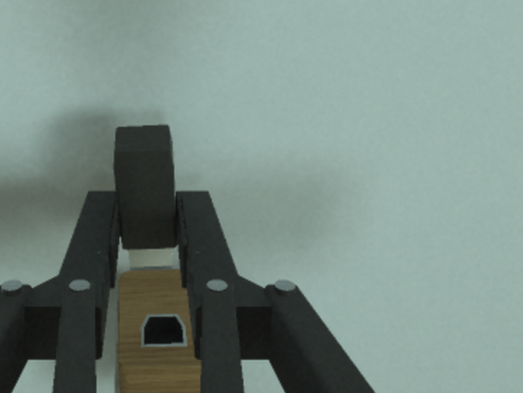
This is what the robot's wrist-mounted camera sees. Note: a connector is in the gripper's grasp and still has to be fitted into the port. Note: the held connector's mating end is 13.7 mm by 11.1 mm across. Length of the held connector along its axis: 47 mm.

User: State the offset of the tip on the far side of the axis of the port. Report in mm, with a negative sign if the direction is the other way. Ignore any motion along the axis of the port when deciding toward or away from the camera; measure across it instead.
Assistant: -1
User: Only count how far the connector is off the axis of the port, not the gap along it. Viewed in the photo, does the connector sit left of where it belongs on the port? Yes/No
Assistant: Yes
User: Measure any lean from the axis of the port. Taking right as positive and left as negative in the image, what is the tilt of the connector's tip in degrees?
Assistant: 2°
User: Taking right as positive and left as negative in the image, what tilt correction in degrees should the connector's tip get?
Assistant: -2°
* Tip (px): (151, 254)
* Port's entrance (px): (163, 330)
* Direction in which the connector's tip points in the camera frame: [0.06, 0.86, 0.51]
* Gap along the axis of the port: 39 mm
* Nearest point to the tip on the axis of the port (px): (163, 252)
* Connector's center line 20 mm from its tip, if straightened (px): (150, 208)
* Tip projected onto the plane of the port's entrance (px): (152, 331)
